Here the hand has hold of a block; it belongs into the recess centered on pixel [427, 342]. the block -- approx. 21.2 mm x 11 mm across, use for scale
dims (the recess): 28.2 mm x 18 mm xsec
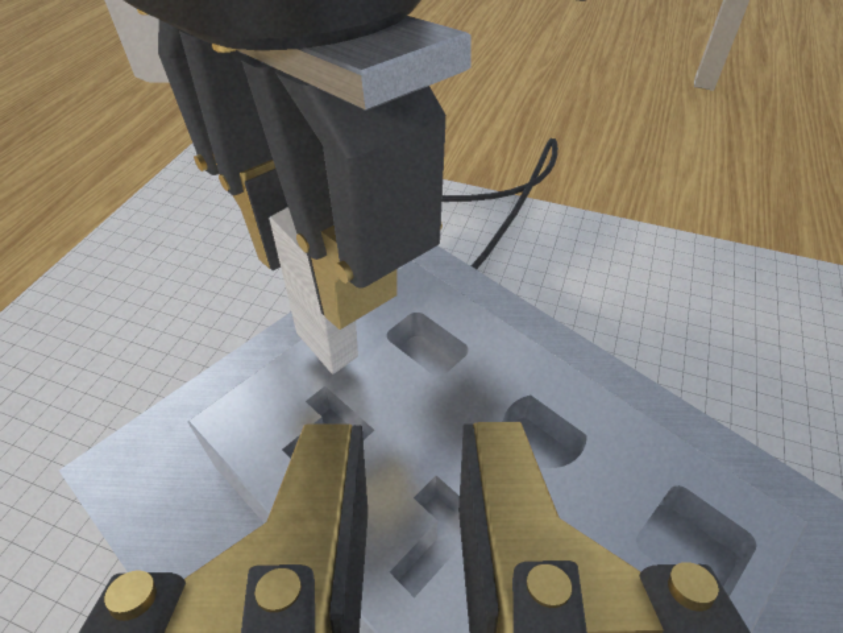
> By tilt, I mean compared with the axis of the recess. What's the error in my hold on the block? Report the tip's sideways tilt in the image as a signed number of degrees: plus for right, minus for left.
-3°
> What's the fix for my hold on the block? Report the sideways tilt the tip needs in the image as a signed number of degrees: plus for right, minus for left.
3°
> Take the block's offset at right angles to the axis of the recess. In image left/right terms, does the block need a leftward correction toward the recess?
No
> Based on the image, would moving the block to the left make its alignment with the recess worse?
Yes
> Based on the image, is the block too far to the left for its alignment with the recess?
Yes
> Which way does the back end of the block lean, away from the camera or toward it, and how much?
Toward the camera, 9 degrees.
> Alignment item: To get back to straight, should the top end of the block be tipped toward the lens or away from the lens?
The top end should be tipped 9° away from the lens.
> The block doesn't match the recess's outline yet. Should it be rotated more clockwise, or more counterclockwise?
It should be rotated more counterclockwise.
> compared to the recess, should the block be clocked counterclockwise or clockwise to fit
counterclockwise
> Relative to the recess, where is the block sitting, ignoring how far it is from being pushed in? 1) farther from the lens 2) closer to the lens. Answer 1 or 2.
2
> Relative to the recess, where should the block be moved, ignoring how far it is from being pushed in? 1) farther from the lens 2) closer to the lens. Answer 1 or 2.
1
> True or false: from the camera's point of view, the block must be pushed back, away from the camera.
True
